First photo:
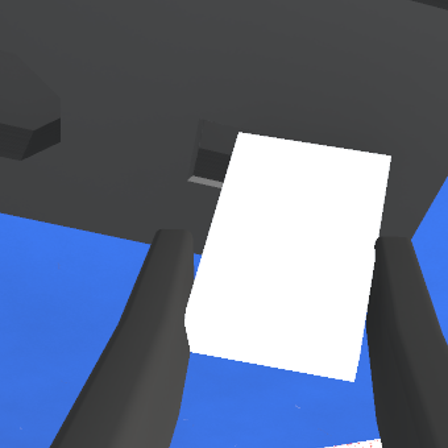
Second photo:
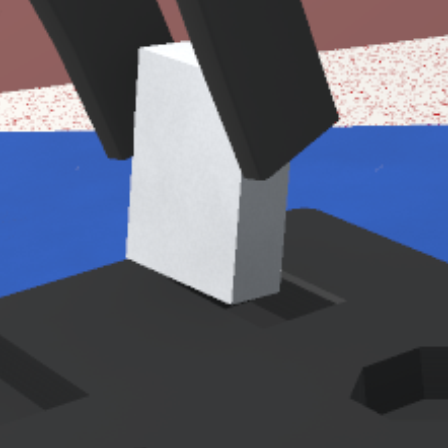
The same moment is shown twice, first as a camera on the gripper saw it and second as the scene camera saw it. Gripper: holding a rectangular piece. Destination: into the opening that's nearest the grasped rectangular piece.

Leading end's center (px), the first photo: [313, 163]
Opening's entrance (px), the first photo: [277, 170]
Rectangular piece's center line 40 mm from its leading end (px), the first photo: [276, 327]
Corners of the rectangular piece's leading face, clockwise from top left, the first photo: [238, 132], [391, 156], [384, 193], [241, 170]
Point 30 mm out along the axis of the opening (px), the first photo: [264, 274]
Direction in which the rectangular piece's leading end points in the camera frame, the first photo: [0.19, -0.83, 0.52]
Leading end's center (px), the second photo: [201, 274]
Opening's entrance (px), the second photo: [254, 289]
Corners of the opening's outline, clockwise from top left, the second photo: [172, 278], [244, 255], [340, 300], [264, 326]
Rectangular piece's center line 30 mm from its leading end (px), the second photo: [211, 134]
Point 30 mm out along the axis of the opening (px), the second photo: [238, 150]
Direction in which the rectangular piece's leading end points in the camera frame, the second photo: [-0.08, 0.97, 0.21]
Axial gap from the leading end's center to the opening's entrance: 3.9 mm
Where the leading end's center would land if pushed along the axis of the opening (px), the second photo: [203, 292]
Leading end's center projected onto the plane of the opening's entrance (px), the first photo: [314, 151]

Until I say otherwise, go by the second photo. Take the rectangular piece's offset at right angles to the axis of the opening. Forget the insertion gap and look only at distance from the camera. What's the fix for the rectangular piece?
Move it toward the camera.

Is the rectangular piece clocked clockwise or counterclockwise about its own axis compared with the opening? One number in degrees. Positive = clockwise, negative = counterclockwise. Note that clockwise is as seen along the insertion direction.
-12

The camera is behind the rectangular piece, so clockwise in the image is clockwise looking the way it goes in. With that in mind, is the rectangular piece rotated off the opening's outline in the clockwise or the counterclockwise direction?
It's rotated off in the counterclockwise direction.

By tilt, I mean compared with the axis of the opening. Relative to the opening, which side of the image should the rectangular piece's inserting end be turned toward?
Right

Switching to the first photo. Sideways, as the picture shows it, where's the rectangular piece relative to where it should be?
Too far right

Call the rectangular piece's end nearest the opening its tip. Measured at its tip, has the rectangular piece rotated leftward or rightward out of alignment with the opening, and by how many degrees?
Rightward, 6°

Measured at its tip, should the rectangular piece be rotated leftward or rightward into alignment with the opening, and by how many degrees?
Leftward, 6°
